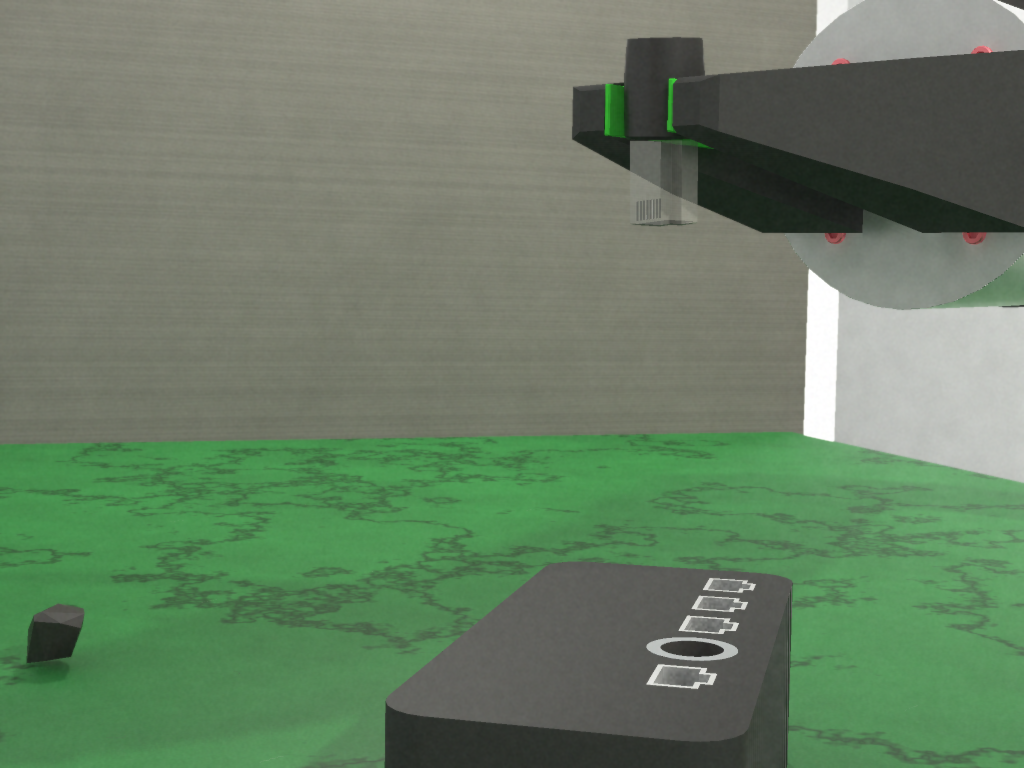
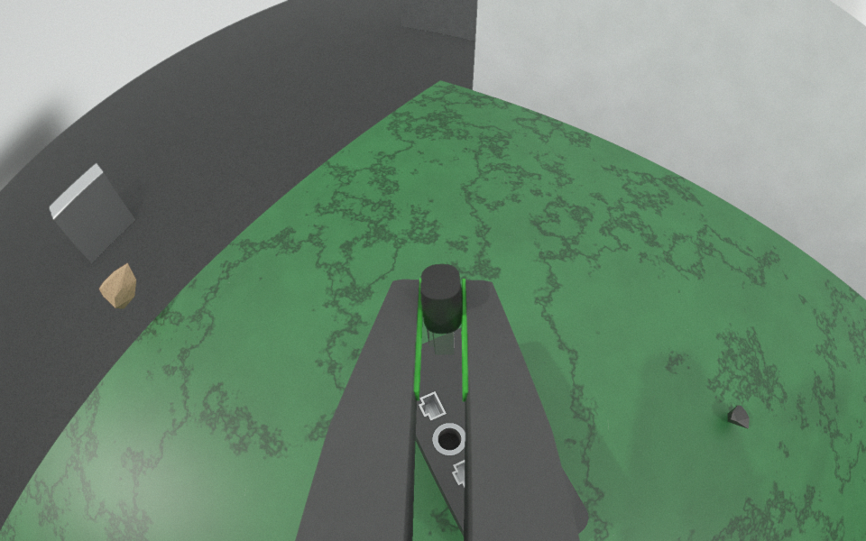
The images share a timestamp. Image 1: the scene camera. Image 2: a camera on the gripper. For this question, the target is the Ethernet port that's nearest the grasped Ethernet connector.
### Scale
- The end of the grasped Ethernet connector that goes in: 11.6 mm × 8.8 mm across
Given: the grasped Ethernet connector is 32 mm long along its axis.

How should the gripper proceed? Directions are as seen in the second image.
Swing the grasped Ethernet connector's top 4° right and 7° to the near side, pivoting on its bottom. Turn it 26° counterclockwise, as seen from its top. Shift the grasped Ethernet connector 4.6 mm left and 1.1 mm to the near side. Then slide it straight in.
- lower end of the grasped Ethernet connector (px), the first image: [663, 223]
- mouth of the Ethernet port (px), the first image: [677, 676]
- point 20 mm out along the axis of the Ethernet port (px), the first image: [680, 568]
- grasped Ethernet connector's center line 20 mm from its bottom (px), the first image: [664, 109]
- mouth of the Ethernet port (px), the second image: [432, 405]
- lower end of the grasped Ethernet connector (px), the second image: [444, 340]
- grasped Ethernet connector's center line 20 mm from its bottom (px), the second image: [442, 306]
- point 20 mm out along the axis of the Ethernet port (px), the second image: [432, 395]
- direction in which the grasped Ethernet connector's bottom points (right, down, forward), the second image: [0.06, 0.68, 0.73]
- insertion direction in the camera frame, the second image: [0.01, 0.58, 0.81]
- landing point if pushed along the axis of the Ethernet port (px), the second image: [441, 404]
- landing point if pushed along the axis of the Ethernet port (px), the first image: [653, 672]
